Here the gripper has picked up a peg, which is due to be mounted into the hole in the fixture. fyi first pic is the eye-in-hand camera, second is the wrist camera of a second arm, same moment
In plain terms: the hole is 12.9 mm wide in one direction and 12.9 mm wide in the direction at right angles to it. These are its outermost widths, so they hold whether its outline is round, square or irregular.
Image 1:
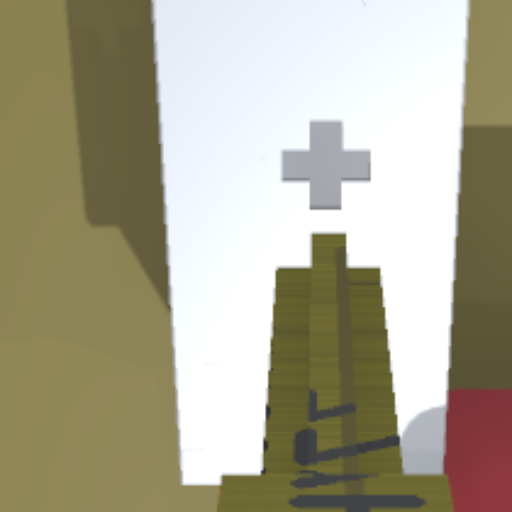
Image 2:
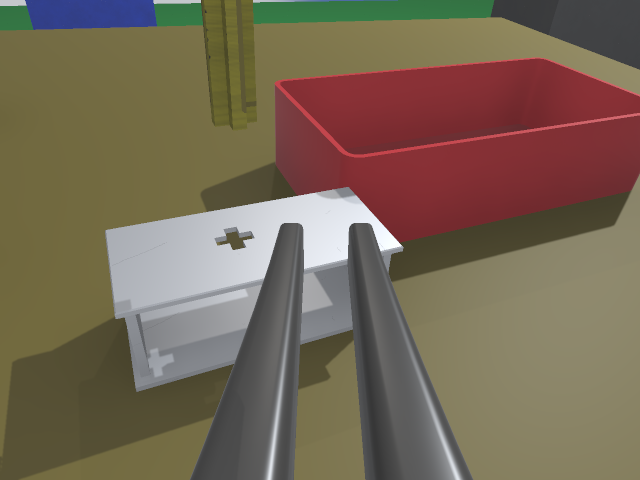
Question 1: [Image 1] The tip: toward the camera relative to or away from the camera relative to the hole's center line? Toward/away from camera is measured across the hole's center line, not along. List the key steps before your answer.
Image 1: tip at [328, 283], hole at [325, 166]
Image 2: tip at [234, 121], hole at [234, 238]
Let g be the gap along the axis, d the offset away from image 1's camera, and s the offset to the right in image 1
s ≈ 0.0 mm
In image 1 it looks 13.5 mm out along the axis: 0.27 g + 0.96 d = 13.5
In image 2 it looks 33.9 mm out along the axis: 0.81 g + 0.14 d + 0.57 s = 33.9
Solving: g = 41.4 mm, d = 2.4 mm
=> away
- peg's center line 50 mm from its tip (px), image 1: [332, 481]
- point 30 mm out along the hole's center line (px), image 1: [327, 232]
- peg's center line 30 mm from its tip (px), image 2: [227, 10]
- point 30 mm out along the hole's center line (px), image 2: [228, 158]
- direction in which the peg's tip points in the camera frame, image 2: [-0.04, 0.81, 0.59]
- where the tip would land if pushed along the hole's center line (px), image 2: [241, 236]
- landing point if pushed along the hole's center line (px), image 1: [326, 183]
